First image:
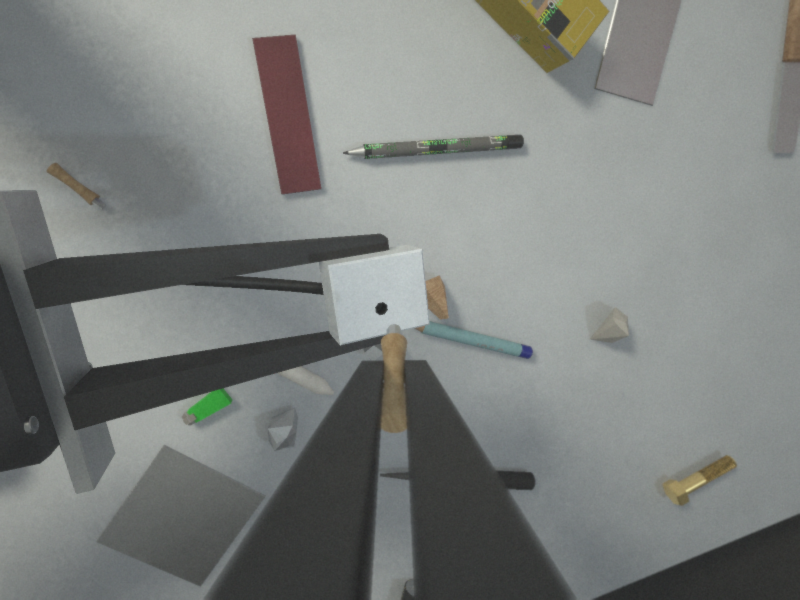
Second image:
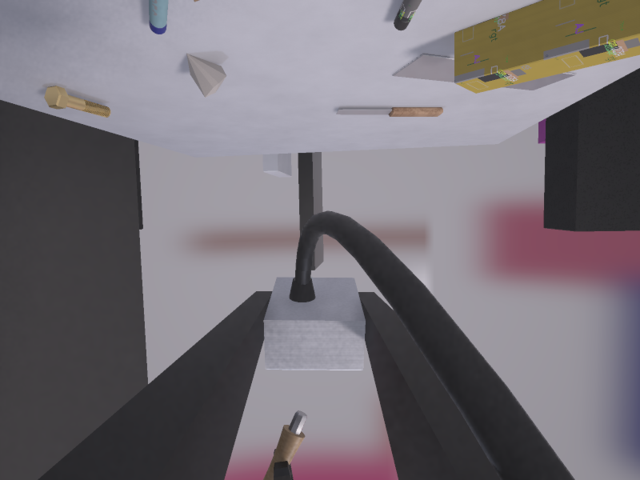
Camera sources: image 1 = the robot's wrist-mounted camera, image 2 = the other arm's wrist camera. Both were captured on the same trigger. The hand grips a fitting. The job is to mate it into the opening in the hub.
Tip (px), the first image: [394, 328]
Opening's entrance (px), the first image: [381, 308]
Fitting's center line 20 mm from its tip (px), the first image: [394, 379]
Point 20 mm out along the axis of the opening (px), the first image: [402, 322]
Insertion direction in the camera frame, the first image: [-0.37, -0.20, 0.91]
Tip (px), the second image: [302, 413]
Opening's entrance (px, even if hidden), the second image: [302, 342]
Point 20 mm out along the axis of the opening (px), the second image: [302, 395]
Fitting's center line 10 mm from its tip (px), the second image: [289, 442]
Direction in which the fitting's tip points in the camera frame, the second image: [0.42, -0.90, 0.15]
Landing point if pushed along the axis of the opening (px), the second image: [302, 349]
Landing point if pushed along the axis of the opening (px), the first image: [369, 310]
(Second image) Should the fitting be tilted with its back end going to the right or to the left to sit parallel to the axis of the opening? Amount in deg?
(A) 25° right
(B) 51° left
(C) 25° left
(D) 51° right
A
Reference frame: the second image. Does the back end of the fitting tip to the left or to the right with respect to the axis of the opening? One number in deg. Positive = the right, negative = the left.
-25
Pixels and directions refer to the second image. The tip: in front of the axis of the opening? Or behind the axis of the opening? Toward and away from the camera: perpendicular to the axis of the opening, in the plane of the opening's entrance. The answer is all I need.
In front
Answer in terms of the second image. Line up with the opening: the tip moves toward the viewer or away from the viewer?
Away
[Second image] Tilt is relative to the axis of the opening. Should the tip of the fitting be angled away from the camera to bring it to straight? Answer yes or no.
no
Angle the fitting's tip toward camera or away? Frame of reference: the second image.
toward
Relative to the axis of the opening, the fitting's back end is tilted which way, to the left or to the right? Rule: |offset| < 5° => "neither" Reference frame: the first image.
Left
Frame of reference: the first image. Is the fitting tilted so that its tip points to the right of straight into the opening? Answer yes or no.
yes
